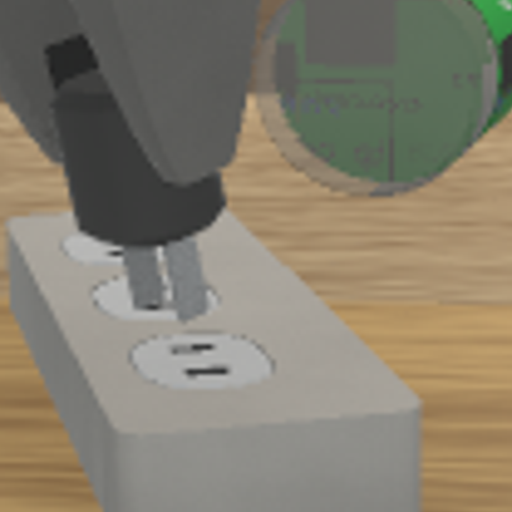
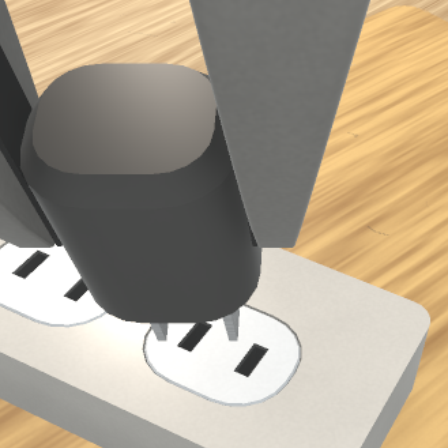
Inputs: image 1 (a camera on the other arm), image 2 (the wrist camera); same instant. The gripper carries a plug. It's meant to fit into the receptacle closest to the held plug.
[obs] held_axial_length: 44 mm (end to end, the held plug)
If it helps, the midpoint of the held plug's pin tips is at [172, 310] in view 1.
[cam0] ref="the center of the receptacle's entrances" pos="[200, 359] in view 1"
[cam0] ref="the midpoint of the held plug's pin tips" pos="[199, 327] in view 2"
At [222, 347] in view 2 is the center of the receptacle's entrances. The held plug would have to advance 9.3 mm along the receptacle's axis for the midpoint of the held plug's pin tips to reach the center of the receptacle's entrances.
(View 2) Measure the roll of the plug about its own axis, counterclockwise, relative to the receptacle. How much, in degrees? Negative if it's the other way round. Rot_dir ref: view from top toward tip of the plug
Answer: 26
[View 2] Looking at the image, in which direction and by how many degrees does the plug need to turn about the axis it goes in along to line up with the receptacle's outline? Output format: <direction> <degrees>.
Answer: clockwise 26
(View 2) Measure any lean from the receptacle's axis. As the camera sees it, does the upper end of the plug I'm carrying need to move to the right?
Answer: Yes
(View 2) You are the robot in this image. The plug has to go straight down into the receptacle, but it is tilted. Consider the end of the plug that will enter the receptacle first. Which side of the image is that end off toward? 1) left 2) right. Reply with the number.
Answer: 2
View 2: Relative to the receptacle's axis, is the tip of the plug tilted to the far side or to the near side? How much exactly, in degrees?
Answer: far side, 8 degrees
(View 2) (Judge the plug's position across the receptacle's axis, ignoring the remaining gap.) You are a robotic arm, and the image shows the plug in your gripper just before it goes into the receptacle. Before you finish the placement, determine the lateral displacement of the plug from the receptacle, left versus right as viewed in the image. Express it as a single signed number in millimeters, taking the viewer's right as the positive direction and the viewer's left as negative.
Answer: -3.8 mm
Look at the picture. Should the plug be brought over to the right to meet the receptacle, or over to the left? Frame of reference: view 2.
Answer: right
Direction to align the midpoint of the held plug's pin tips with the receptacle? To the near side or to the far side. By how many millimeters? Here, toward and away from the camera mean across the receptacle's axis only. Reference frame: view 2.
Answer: far side, 2.8 mm
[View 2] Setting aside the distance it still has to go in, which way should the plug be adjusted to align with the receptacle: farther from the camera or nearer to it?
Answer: Farther
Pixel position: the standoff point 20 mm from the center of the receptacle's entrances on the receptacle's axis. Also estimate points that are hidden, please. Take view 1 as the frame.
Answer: [196, 252]
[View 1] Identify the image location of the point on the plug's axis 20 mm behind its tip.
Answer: [149, 206]
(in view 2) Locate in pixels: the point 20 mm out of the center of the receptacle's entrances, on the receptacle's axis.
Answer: [213, 268]
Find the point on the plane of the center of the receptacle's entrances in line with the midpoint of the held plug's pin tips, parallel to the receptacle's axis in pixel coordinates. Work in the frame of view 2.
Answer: [205, 360]
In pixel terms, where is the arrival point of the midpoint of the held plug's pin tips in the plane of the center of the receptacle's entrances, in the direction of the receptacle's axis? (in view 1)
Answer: [174, 359]
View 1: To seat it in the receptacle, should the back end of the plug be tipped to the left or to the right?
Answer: right
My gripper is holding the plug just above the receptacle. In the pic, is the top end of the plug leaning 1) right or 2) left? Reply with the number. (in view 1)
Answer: 2
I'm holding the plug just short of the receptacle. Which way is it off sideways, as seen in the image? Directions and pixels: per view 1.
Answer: Left.
